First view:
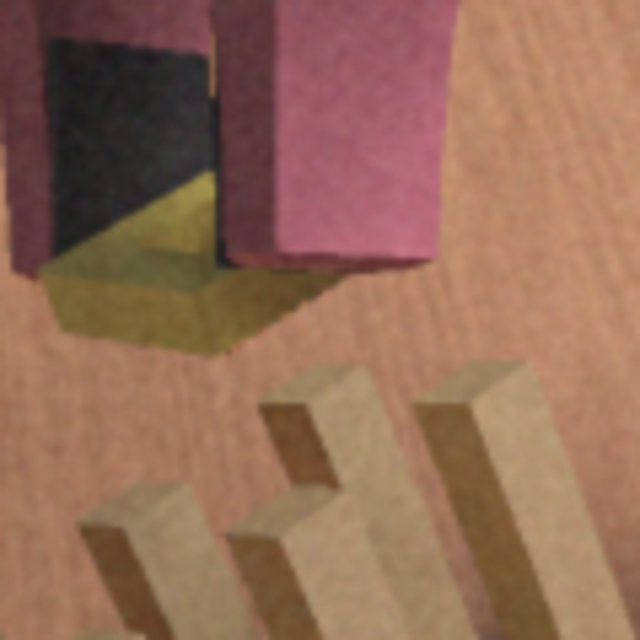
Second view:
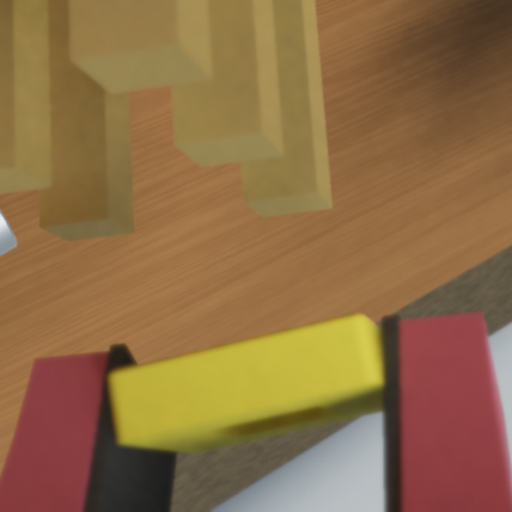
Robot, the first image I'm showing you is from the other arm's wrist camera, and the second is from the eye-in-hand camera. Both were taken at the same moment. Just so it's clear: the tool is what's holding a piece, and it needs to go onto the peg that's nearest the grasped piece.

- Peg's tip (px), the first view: (285,511)
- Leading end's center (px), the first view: (231,288)
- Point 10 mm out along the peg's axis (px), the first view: (235,396)
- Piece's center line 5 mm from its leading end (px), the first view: (210,226)
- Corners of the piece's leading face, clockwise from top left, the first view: (56,334), (242,224), (409,241), (217,361)
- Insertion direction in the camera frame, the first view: [0.36, 0.83, 0.42]
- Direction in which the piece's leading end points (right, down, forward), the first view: [0.26, 0.82, 0.51]
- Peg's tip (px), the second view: (230,150)
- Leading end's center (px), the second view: (264,357)
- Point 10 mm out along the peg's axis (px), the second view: (237,266)
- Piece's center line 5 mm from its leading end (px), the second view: (276,420)
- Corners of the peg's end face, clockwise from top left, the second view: (174,144), (262,132), (283,155), (201,167)
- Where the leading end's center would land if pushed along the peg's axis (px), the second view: (250,140)
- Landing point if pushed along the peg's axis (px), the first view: (321,499)
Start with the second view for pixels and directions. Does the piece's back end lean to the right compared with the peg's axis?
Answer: Yes
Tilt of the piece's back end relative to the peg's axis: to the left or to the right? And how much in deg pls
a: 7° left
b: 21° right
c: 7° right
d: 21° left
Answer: c
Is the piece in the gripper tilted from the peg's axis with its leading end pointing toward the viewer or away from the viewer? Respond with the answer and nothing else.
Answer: Away
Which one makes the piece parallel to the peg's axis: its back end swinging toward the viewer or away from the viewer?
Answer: Away
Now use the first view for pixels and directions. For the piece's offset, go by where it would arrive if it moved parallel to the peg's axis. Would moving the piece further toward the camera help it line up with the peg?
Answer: No
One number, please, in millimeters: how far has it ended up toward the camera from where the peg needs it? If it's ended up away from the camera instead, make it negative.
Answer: +1 mm
